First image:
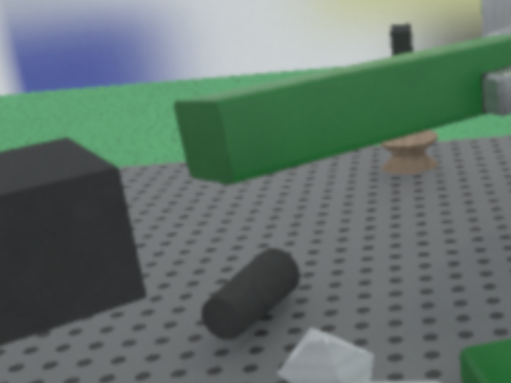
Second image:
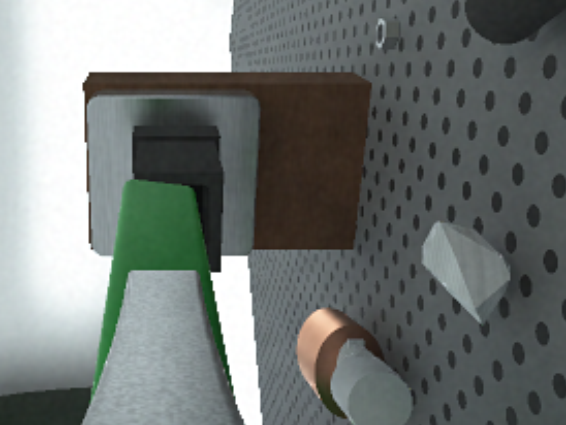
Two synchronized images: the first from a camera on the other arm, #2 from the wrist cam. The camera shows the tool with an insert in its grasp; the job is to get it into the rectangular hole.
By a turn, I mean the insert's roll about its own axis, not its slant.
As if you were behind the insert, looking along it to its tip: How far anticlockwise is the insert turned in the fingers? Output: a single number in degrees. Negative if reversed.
-7

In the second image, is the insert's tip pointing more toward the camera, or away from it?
Away

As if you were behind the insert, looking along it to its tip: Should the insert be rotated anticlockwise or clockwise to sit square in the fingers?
Anticlockwise
